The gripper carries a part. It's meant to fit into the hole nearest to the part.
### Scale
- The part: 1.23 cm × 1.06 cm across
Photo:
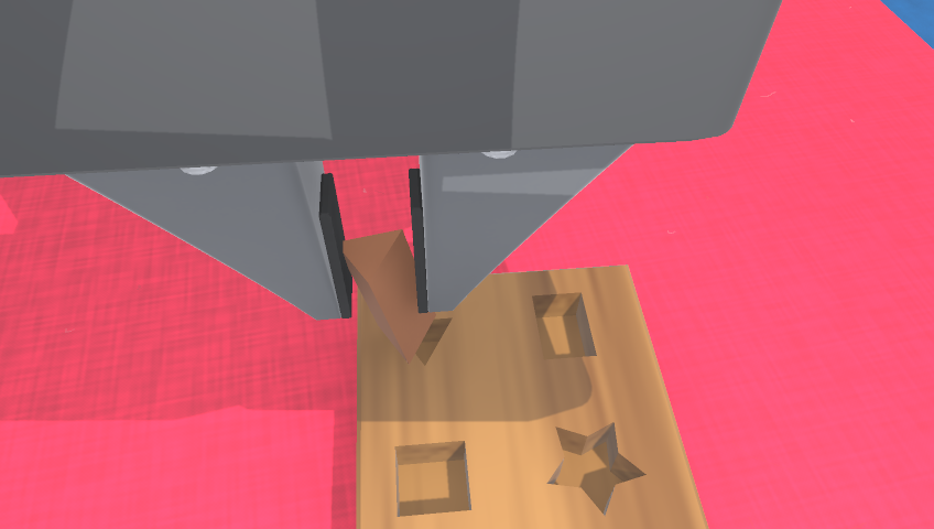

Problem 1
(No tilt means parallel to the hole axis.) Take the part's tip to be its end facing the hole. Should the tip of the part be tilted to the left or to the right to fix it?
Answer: The tip should be tilted to the left.
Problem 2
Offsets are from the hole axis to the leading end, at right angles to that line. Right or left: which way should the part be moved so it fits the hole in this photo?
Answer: right
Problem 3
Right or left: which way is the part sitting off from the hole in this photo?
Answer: left
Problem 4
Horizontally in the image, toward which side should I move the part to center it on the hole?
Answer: The right.
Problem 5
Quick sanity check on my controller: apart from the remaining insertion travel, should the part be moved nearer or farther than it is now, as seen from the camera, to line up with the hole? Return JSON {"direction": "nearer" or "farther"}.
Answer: {"direction": "farther"}
